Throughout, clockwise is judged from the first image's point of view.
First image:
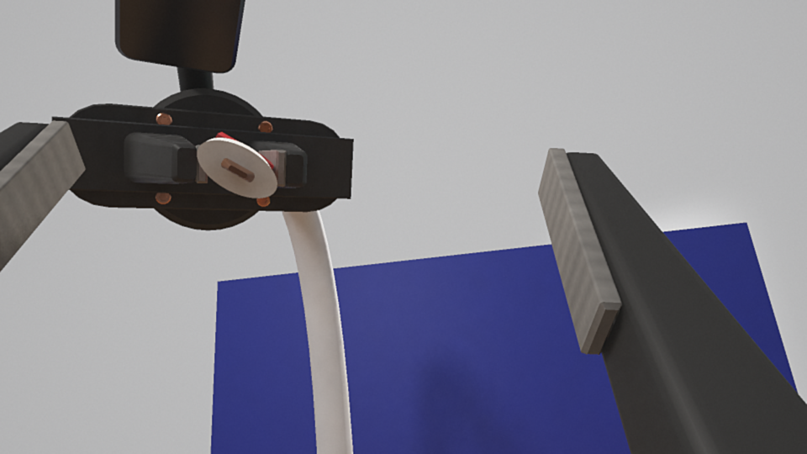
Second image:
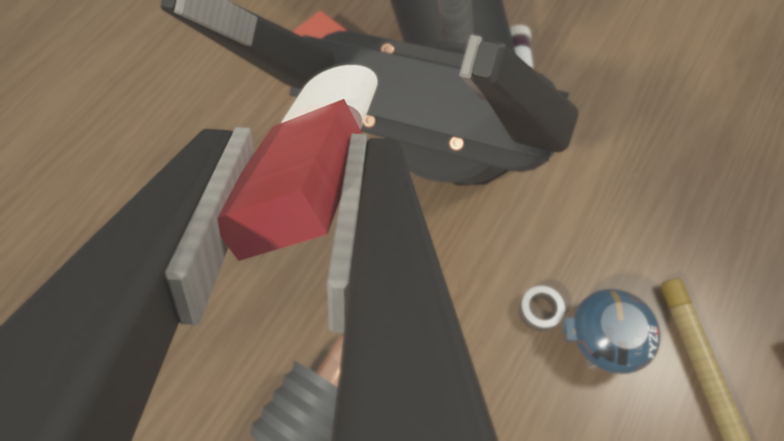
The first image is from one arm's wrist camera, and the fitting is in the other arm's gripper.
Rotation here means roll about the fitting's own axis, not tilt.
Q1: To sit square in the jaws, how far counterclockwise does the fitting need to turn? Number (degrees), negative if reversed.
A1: +27

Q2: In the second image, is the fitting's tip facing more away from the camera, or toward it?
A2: away
